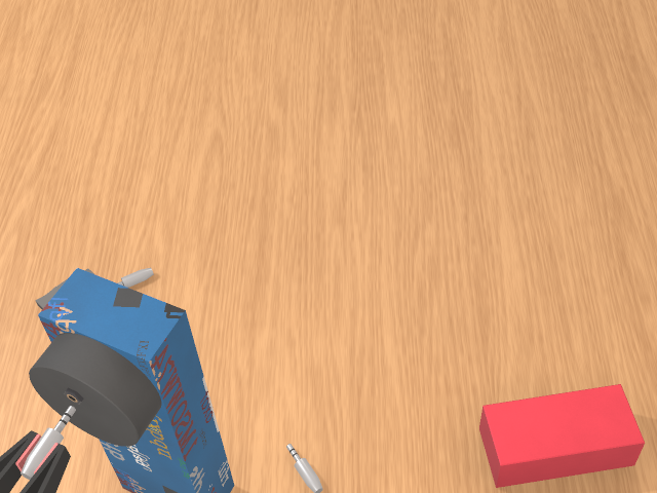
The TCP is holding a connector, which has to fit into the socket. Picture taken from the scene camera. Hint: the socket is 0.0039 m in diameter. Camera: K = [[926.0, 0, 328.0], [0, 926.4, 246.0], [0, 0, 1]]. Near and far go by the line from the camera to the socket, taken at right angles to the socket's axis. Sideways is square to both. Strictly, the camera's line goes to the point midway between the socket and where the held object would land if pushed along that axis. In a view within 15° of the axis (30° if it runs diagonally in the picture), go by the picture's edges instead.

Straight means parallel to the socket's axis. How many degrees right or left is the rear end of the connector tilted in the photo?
2.2° right.
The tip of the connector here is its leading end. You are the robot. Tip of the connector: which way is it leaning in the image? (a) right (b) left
b
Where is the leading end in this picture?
[73, 407]
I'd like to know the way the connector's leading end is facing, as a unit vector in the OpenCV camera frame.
[0.40, -0.72, 0.57]
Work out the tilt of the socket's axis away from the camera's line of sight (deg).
72.1 degrees
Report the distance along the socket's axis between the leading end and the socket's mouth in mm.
2.6 mm
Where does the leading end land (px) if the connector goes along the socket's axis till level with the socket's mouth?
[76, 402]
